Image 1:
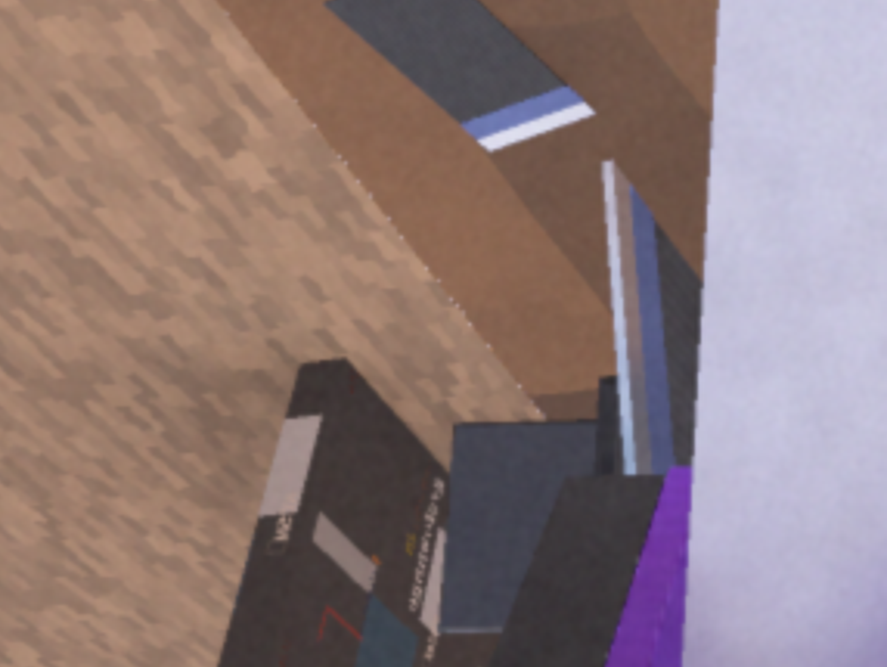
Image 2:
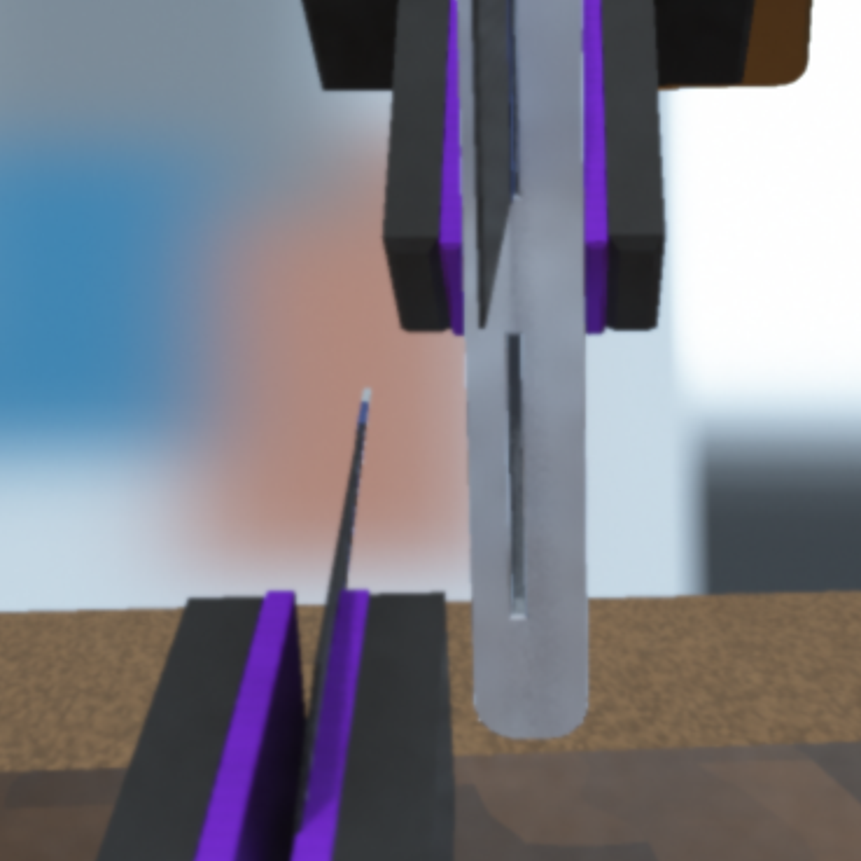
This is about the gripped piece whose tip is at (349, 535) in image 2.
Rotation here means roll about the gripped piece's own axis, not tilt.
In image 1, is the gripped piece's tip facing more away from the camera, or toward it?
toward

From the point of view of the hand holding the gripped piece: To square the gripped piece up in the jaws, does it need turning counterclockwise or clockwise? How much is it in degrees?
counterclockwise, 9.4°

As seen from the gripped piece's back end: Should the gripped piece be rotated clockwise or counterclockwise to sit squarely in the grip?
counterclockwise

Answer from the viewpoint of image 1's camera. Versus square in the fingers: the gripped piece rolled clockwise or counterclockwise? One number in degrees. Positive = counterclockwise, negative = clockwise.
9.4

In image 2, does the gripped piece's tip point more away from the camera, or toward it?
away
